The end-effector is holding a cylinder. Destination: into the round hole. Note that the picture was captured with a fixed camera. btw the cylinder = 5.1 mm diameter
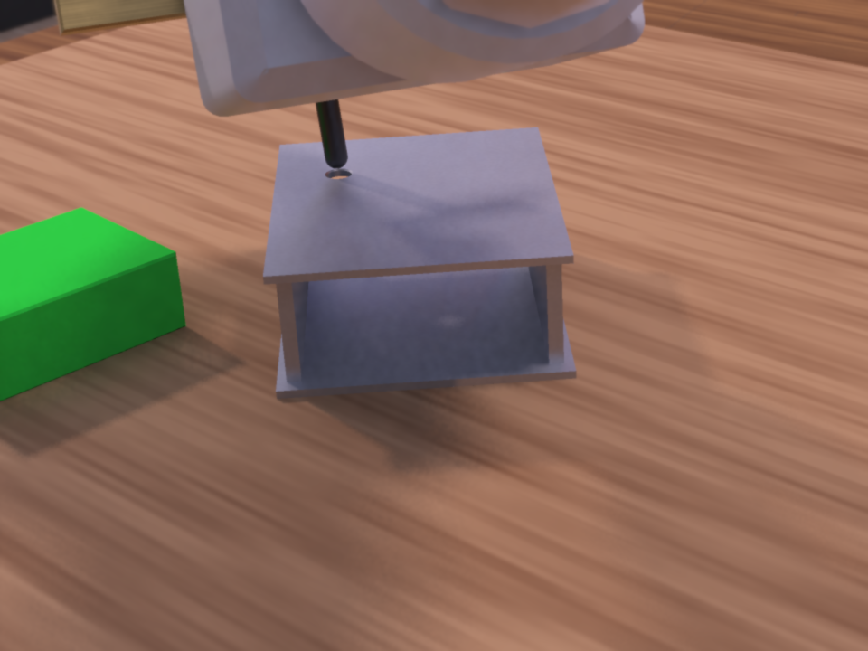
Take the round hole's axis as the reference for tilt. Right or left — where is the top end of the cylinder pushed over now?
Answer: It is pushed over to the left.
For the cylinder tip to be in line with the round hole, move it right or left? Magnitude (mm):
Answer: 0.0 mm
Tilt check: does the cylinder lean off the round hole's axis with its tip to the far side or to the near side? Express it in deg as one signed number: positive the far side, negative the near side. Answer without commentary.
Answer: -10.2
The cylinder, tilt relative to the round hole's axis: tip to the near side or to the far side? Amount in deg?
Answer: near side, 10.2 degrees
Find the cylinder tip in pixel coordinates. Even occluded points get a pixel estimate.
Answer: [338, 168]
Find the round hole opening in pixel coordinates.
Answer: [338, 173]
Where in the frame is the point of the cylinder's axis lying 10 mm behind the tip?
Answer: [330, 123]
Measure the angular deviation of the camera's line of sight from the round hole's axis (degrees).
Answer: 69.1 degrees
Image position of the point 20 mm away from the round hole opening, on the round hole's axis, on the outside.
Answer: [331, 85]
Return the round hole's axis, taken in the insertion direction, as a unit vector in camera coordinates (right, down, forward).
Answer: [0.06, 0.90, 0.44]
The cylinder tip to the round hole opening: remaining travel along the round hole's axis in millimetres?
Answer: 1.3 mm
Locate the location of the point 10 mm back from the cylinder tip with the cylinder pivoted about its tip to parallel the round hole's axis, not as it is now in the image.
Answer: [334, 124]
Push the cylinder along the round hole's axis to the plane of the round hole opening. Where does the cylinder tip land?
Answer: [338, 173]
